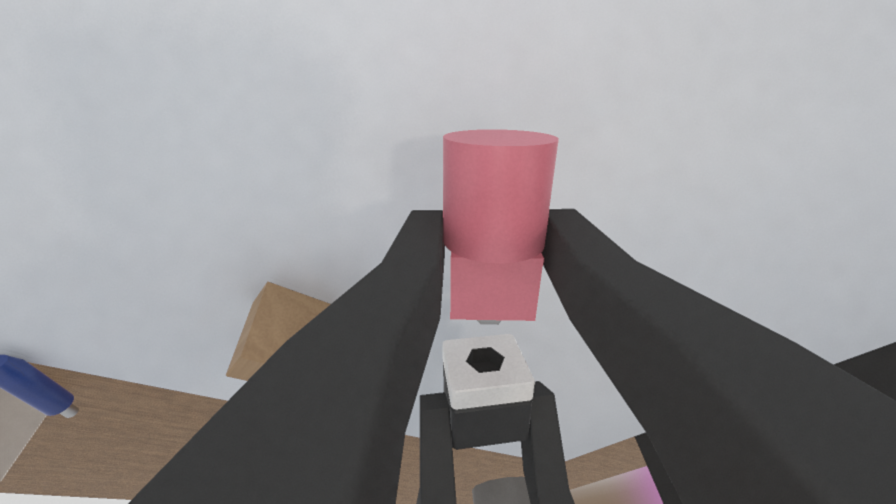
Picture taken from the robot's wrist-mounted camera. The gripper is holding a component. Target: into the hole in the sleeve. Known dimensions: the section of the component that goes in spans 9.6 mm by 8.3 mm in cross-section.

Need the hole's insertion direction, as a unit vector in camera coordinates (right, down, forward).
[0.02, 0.91, 0.42]
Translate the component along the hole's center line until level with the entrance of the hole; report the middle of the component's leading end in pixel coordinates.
(486, 364)
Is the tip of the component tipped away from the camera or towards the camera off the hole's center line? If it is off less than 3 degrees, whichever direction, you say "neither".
neither
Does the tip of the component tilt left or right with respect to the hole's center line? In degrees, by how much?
Left, 1 degree
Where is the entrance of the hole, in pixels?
(485, 359)
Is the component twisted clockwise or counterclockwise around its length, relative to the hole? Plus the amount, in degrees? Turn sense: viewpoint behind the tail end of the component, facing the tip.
Clockwise, 9 degrees
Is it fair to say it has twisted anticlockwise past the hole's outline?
No
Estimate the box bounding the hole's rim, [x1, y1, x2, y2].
[467, 347, 503, 372]
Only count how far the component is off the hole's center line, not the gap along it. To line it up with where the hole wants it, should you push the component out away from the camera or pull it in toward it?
Push out
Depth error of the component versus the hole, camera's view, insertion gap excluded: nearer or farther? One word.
nearer
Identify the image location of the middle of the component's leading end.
(488, 315)
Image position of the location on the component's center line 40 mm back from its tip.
(498, 163)
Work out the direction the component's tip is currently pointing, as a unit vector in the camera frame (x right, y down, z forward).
[0.00, 0.90, 0.44]
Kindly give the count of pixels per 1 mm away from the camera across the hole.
2.4
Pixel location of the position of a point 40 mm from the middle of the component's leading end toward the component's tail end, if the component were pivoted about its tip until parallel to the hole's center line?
(493, 162)
